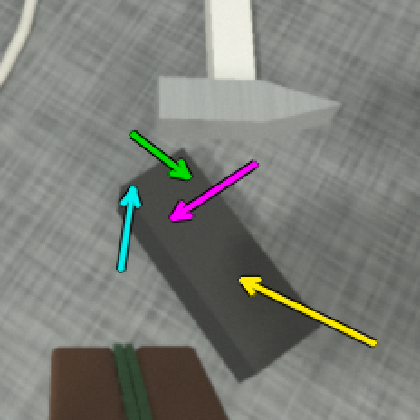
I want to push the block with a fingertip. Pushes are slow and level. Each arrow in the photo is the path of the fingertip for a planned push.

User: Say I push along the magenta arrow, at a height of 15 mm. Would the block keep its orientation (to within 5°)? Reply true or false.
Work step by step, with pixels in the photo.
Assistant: The push goes from [254, 164] to [173, 217].
In the photo, it goes mostly left.
The center of mass is at [210, 263].
The push's line passes above the center of mass.
Pushing left, above the center of mass, turns it counterclockwise.
Answer: false
